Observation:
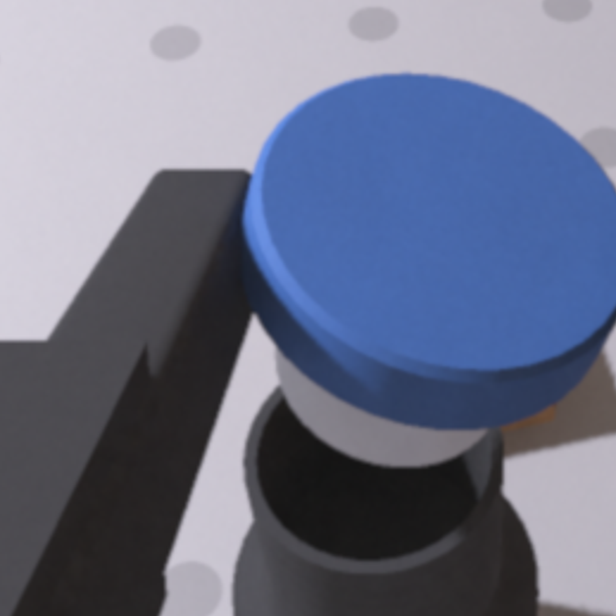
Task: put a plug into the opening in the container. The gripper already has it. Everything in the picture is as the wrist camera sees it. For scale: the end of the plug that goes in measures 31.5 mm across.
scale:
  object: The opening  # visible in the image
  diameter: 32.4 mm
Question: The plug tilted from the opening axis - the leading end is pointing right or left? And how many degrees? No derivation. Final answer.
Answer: Left, 15°

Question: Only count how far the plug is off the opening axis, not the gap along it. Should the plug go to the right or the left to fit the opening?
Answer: It should go to the left.

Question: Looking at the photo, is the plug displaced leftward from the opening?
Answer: No

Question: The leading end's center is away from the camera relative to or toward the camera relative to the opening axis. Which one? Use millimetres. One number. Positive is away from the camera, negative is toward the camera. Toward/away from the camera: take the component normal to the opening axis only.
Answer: 0

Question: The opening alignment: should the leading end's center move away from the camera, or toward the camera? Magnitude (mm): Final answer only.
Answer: 0 mm

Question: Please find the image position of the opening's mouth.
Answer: (374, 453)

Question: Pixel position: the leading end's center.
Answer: (391, 363)

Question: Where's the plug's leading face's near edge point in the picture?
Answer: (399, 466)

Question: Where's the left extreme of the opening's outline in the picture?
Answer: (256, 464)

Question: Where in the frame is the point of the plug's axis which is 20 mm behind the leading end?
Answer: (428, 268)

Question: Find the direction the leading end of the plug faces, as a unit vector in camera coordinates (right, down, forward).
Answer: [-0.25, 0.62, 0.74]

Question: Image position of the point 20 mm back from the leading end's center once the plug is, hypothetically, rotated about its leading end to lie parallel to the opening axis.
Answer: (384, 266)

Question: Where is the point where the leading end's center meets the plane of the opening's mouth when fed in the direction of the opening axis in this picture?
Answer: (397, 451)
